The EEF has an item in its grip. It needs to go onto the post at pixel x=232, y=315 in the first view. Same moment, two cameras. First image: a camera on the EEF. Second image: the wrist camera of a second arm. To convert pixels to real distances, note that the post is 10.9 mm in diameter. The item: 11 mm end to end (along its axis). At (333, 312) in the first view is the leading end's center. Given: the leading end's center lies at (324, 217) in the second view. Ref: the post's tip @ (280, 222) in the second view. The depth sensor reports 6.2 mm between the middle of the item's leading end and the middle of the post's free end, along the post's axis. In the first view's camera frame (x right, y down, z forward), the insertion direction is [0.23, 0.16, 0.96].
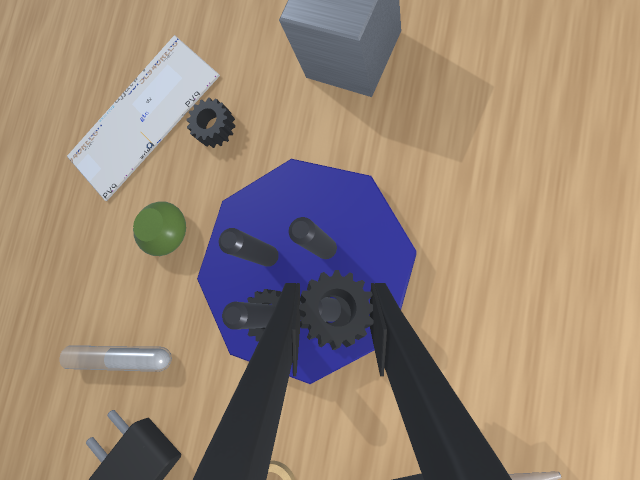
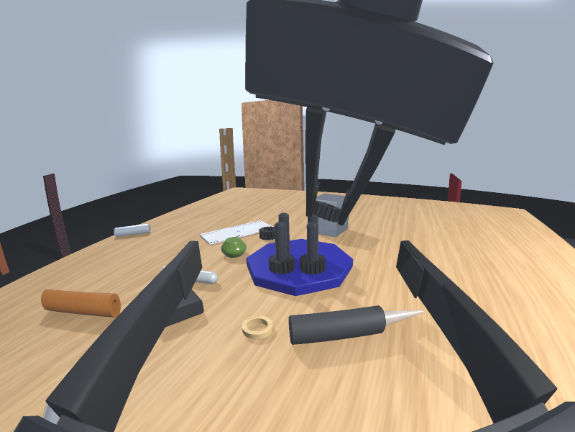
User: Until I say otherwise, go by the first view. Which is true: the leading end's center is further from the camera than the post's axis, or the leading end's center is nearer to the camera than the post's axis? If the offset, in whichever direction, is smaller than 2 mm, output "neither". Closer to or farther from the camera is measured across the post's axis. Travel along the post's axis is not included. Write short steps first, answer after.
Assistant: The first view: leading end at (333, 312), post at (232, 315)
The second view: leading end at (324, 217), post at (280, 222)
Let g be the gap along the axis, d the offset away from the first view's camera, and s the offset downward in the first view
s ≈ -1.7 mm
In the first view it looks -34.7 mm out along the axis: 0.43 g + 0.9 d + 0.01 s = -34.7
In the second view it looks 3.3 mm out along the axis: 0.95 g + 0.08 d - 0.3 s = 3.3
Solving: g = 6.4 mm, d = -41.6 mm
Final answer: Nearer
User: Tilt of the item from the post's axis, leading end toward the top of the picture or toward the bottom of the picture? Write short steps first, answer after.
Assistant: Leading end at (333, 312)
10 mm back along its center line: (337, 308)
If it were straight, that would be at (327, 312)
The difference has a component of 4.7 px toward the top of the picture
At about 3.07 px/mm, that's 4.7 / 3.07 = 1.5 mm
Its back end leans asin(1.5 / 10) = 9° that way, so its leading end points toward the bottom of the picture
Final answer: Down
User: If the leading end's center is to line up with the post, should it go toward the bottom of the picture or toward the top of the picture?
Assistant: Down
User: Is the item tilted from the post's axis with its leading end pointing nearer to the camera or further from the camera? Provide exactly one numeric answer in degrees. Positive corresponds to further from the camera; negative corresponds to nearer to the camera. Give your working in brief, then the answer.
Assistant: Leading end at (333, 312)
10 mm back along its center line: (337, 308)
If it were straight, that would be at (327, 312)
The difference has a component of 9.3 px nearer to the camera
At about 2.98 px/mm, that's 9.3 / 2.98 = 3.1 mm
Its back end leans asin(3.1 / 10) = 18° that way, so its leading end points further from the camera
Final answer: +18
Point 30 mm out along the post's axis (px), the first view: (191, 315)
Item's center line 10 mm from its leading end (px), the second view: (328, 206)
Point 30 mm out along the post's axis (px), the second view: (278, 191)
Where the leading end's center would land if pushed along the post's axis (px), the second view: (324, 223)
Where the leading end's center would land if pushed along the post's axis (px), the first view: (336, 313)
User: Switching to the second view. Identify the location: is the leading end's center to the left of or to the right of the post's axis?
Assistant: Right
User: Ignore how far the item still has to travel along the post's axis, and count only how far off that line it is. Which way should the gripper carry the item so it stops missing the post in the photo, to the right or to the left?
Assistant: It should carry it to the left.
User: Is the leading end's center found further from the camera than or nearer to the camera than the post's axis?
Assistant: Nearer
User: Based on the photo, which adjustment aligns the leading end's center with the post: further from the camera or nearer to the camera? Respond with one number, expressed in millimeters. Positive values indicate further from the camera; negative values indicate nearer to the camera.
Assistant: +5.1
